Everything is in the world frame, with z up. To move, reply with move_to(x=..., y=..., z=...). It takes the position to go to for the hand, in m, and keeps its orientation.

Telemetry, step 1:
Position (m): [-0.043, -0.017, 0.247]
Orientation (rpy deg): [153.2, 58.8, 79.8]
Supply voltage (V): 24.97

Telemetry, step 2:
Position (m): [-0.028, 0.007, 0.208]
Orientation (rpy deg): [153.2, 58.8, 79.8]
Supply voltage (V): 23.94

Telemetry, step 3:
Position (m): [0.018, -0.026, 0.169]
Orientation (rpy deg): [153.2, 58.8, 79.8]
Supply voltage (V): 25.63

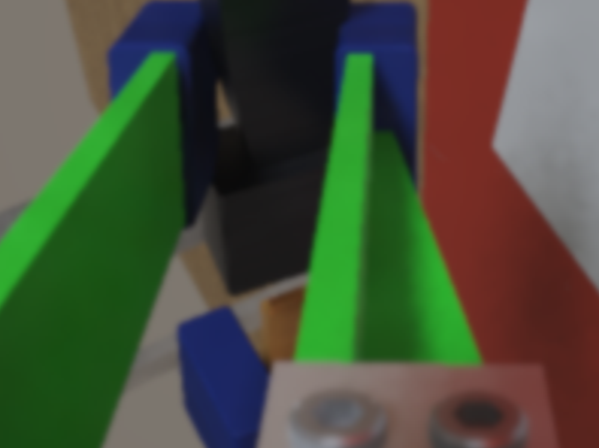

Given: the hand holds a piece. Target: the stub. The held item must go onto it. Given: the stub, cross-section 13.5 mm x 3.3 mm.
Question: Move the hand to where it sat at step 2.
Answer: move_to(x=-0.028, y=0.007, z=0.208)
